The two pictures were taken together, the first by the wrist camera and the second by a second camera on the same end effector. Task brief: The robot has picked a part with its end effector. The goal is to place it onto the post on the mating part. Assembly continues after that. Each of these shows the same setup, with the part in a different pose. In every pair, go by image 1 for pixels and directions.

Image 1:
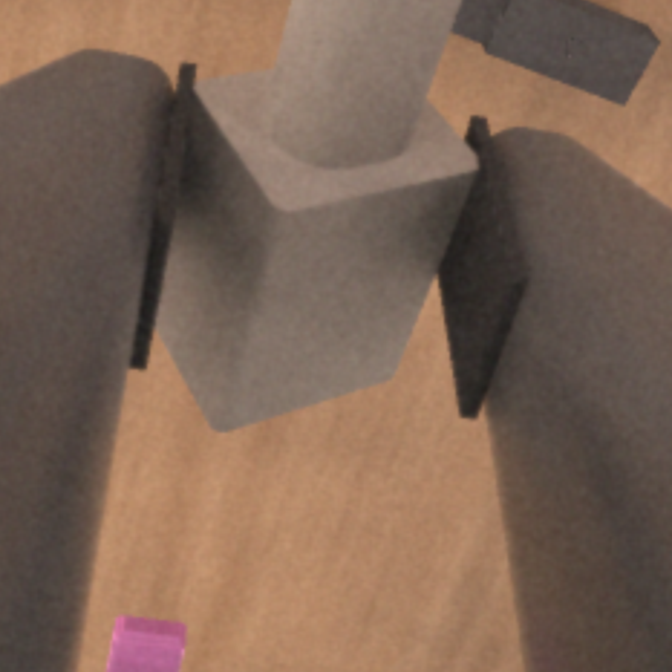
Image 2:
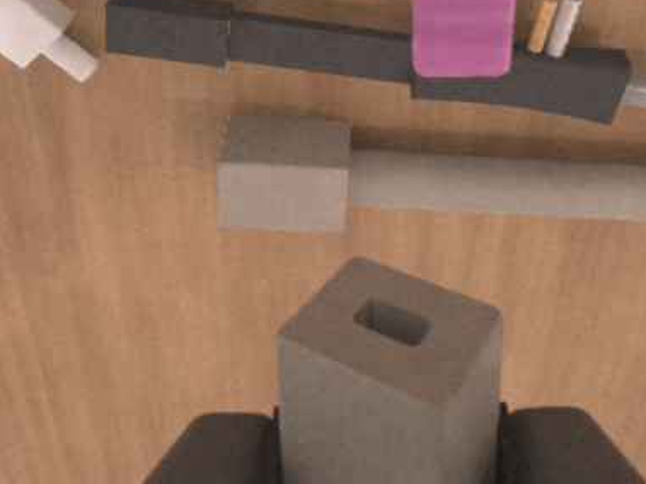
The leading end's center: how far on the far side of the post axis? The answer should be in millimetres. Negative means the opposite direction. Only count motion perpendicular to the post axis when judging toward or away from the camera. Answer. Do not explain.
+3
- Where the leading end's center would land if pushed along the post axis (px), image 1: (207, 610)
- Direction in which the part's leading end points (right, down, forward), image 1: [-0.24, 0.75, 0.62]

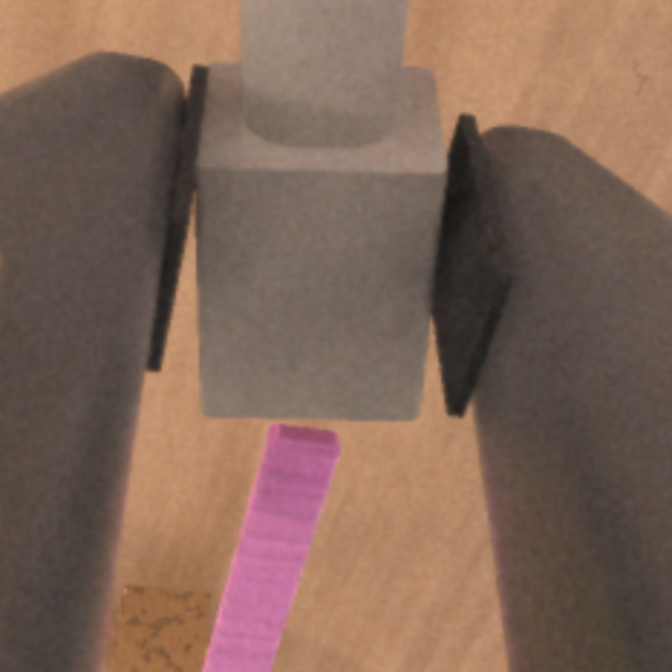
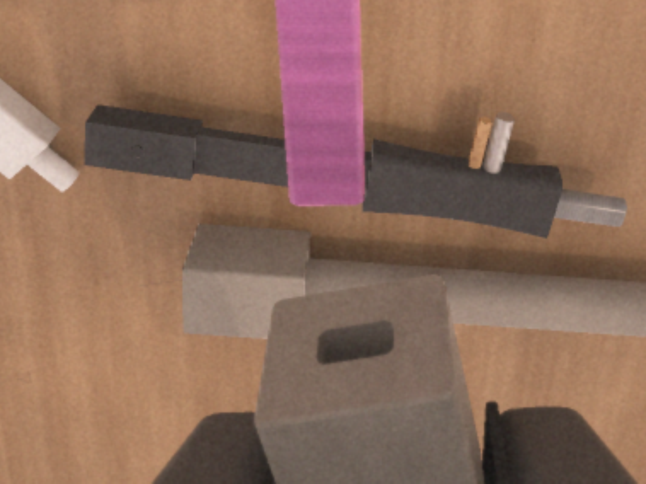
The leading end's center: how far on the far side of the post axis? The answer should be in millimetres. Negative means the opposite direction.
-4
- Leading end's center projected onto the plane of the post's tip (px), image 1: (281, 464)
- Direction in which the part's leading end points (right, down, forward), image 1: [-0.04, 0.83, 0.56]

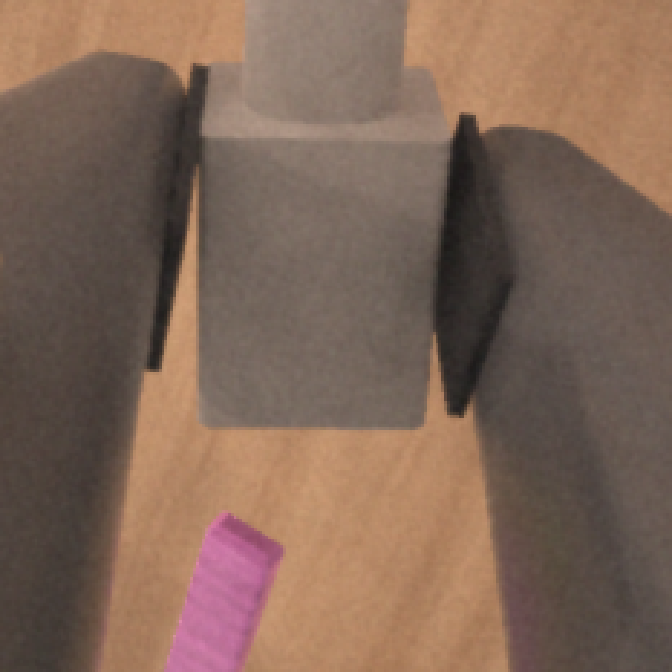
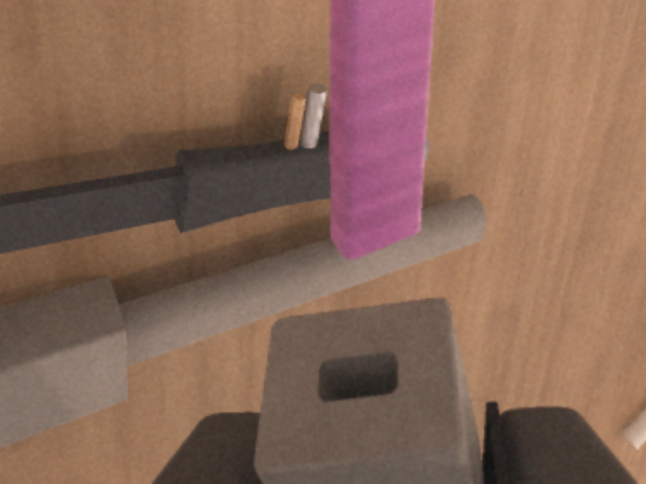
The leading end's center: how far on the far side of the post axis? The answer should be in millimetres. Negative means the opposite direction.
+1
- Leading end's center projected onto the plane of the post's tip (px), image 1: (261, 525)
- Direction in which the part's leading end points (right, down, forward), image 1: [-0.05, 0.91, 0.42]

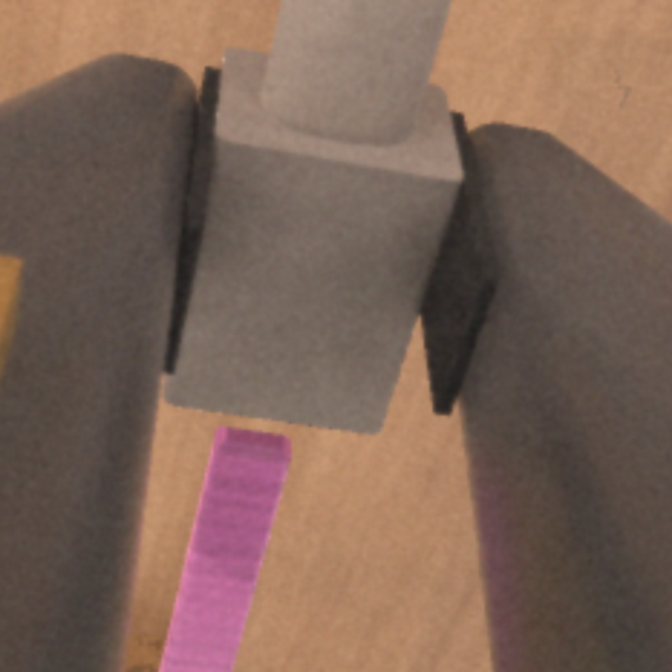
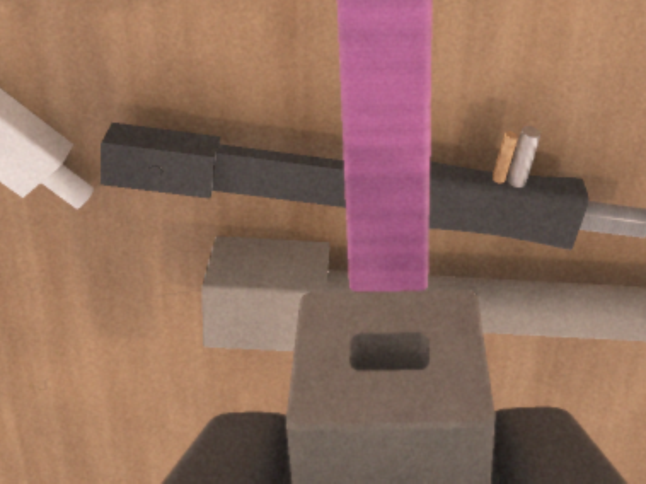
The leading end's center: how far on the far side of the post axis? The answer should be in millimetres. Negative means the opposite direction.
0
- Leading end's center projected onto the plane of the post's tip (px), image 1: (254, 437)
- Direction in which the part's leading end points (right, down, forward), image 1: [-0.22, 0.84, 0.49]

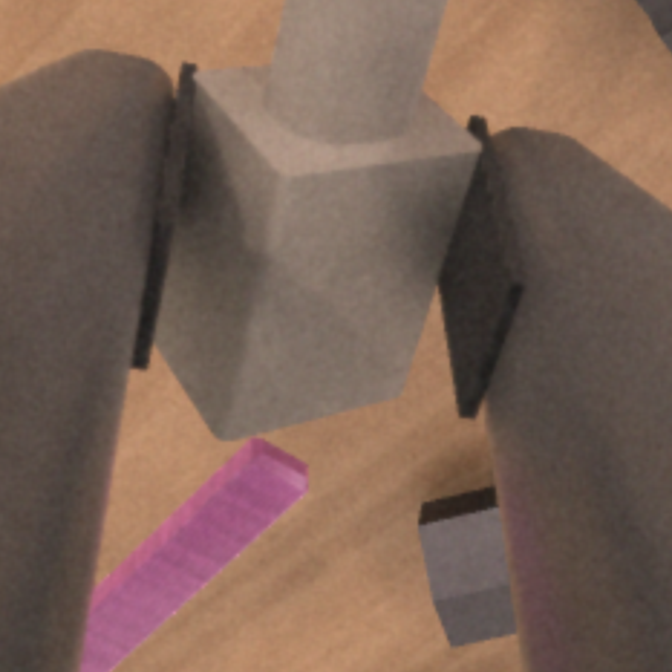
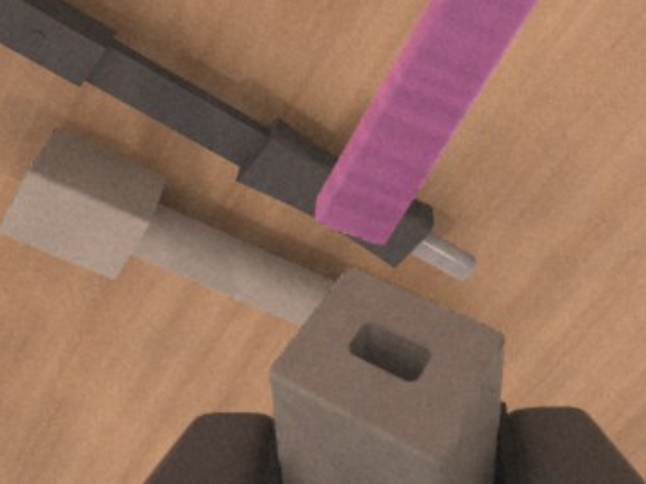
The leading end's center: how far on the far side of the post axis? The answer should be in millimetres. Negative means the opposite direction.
-6
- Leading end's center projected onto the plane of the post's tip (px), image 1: (204, 432)
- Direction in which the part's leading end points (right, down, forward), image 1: [-0.22, 0.84, 0.49]

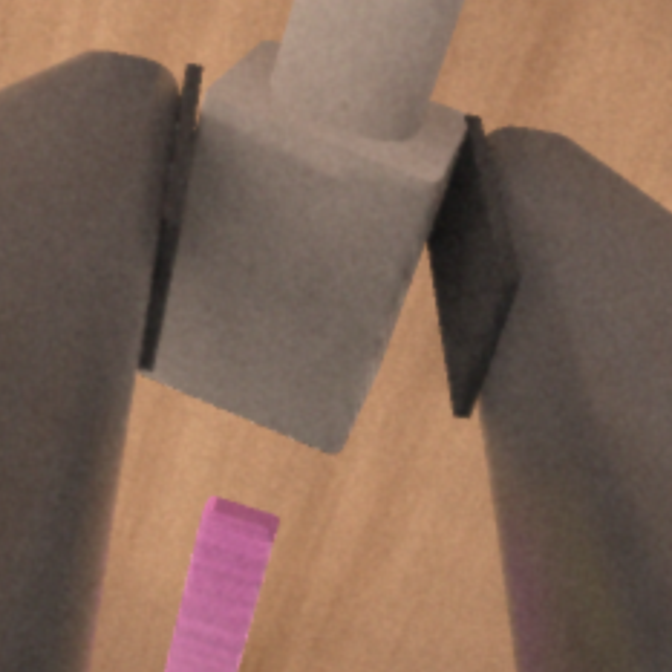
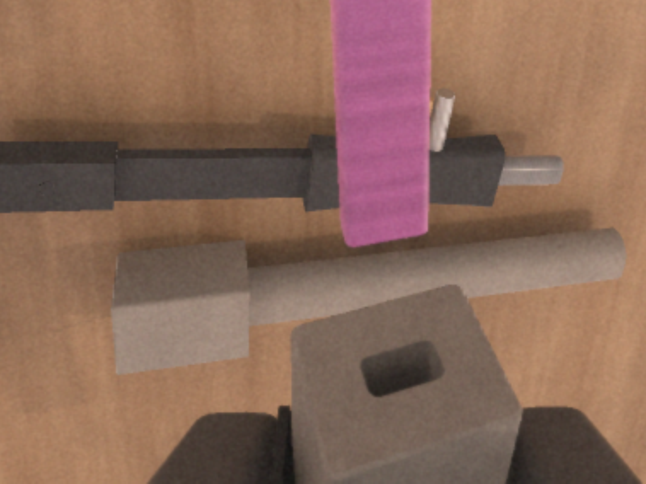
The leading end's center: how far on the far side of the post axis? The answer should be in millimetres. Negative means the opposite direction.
0
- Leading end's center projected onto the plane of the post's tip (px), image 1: (226, 507)
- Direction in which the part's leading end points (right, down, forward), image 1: [-0.28, 0.87, 0.41]
